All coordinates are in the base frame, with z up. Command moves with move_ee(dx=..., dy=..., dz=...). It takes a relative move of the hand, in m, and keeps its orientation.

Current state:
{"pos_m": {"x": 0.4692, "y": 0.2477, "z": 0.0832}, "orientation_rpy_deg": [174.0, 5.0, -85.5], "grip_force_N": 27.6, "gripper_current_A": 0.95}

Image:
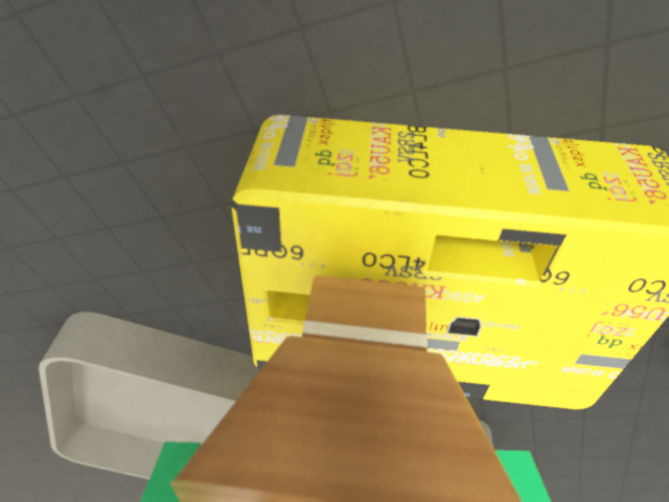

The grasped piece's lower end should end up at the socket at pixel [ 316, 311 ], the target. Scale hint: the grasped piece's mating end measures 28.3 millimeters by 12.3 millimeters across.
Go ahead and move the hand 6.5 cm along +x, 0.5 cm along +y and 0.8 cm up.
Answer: move_ee(dx=0.0650, dy=0.0050, dz=0.0080)
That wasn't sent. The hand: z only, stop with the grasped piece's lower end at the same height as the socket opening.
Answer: move_ee(dx=0.0000, dy=0.0000, dz=-0.0039)
